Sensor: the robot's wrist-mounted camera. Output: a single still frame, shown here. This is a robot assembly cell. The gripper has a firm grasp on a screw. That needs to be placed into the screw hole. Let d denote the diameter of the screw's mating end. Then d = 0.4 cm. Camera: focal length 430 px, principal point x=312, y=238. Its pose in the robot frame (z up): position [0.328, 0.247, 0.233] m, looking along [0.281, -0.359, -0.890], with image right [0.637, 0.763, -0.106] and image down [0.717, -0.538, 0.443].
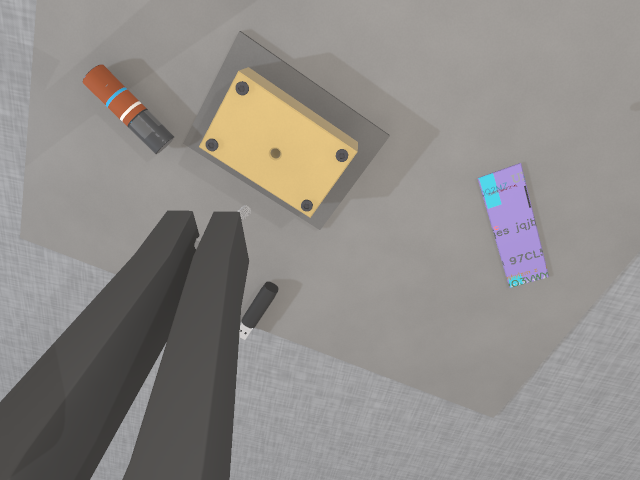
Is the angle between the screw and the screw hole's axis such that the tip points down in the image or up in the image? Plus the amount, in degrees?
Can't tell exactly from this view: somewhere between 30° up and 5° down. I'd look again from closer, or from another side.
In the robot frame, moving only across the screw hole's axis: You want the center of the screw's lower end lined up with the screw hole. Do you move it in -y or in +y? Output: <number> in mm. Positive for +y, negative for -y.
1
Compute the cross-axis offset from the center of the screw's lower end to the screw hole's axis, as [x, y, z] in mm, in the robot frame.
[-3.3, 0.7, 0.0]
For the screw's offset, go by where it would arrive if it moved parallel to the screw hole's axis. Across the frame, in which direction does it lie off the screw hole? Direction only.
right
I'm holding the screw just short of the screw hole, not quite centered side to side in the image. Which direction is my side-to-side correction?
Leftward.
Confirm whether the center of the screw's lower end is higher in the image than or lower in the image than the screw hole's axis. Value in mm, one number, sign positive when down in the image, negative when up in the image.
3
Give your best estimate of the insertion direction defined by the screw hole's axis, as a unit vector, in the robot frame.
[0.00, 0.00, -1.00]
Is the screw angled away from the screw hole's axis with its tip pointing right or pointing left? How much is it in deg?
Hard to tell from this view: somewhere between 12° left and 23° right. I'd look again from closer, or from another side.
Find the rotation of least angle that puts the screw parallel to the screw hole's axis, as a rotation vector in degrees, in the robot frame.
[-19, 7, 0]
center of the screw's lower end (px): x=246, y=209
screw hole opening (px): x=275, y=153
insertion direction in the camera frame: [0.11, -0.44, 0.89]
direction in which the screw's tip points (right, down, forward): [0.41, -0.51, 0.76]
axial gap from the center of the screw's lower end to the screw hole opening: 66 mm
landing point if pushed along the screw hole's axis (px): x=278, y=159
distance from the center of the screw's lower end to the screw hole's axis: 3 mm
